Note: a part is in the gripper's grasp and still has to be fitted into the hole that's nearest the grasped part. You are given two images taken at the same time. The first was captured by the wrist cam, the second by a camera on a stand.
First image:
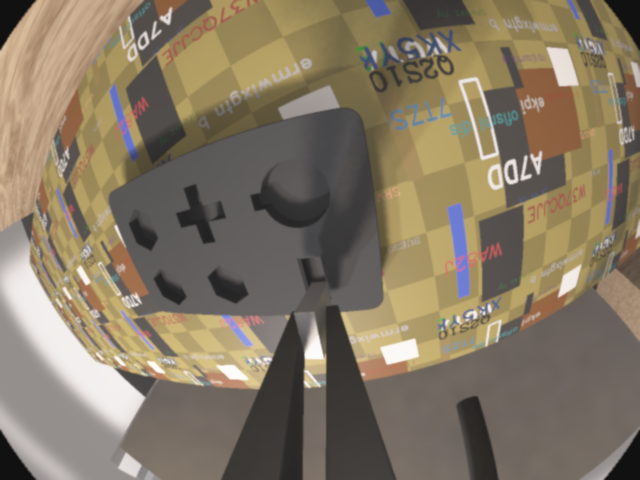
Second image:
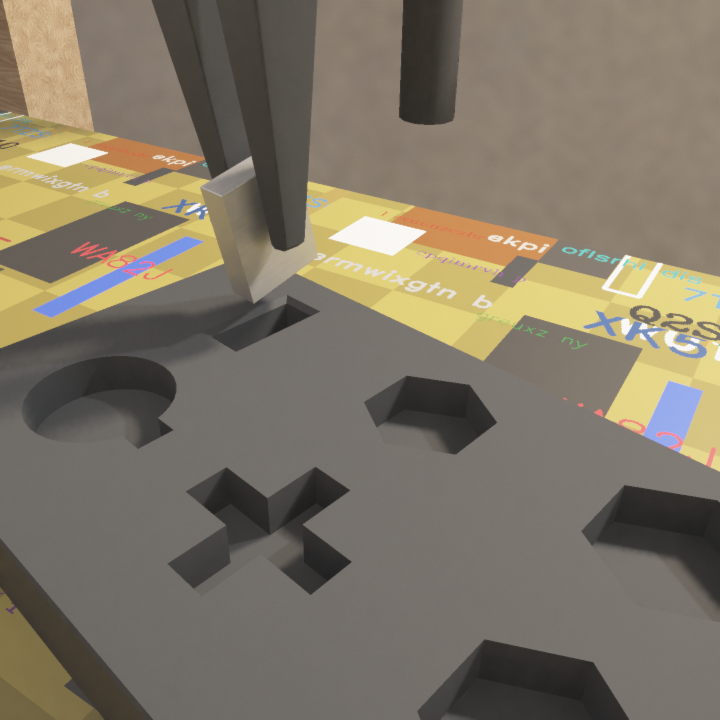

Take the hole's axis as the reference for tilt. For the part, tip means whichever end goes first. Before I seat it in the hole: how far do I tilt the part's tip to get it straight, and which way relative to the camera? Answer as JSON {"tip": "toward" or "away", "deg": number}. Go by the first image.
{"tip": "toward", "deg": 12}

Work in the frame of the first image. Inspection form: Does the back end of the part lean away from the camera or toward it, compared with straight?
The back end leans 12° toward the camera.

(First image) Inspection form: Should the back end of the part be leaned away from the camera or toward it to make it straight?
The back end should be leaned 12° away from the camera.

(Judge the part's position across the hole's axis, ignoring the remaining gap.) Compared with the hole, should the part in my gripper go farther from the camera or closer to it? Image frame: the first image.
It should go closer to the camera.

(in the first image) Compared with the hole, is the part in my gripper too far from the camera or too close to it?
It's too far from the camera.

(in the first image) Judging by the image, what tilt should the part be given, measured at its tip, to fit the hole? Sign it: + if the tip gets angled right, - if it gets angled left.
-6°

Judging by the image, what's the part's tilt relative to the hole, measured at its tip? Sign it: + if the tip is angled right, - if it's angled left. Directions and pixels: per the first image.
6°

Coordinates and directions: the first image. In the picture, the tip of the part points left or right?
right

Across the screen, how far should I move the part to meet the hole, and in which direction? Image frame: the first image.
8.5 mm to the left

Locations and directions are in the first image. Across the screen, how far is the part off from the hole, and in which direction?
8.5 mm to the right
